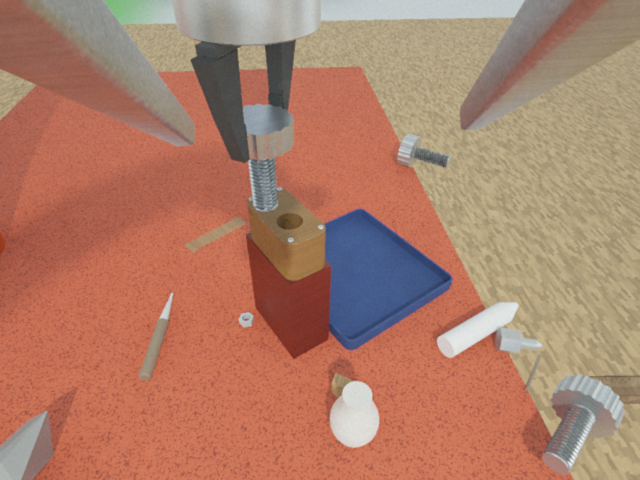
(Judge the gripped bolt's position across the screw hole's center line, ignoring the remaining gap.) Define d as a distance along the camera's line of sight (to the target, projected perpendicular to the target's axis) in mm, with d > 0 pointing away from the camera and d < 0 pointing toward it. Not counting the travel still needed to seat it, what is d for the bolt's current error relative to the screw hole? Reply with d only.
9

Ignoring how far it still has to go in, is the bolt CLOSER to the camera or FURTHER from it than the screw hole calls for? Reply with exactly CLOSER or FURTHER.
FURTHER

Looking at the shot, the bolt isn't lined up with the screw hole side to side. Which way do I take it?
Right

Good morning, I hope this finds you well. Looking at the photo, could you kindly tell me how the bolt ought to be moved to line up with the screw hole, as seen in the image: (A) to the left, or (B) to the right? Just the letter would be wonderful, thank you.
B
